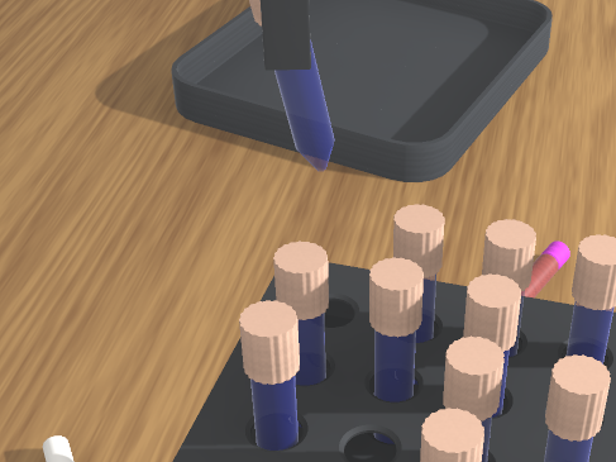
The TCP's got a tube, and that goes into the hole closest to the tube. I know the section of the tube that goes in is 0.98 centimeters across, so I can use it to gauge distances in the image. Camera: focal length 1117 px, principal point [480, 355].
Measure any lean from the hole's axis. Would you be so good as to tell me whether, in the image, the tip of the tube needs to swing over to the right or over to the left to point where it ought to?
It needs to swing 9° over to the left.
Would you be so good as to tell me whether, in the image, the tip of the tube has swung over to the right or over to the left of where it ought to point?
It has swung 9° over to the right.
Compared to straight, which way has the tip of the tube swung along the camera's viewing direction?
Away from the camera
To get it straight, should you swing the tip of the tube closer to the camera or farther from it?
closer
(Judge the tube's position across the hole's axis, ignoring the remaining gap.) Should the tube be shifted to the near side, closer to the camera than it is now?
Yes
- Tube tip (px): [321, 168]
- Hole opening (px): [331, 310]
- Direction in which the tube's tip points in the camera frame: [0.08, 0.60, 0.80]
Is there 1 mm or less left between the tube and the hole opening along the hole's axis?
No
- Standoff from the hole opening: 33.3 mm
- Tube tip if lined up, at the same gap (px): [329, 204]
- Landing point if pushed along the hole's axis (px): [324, 272]
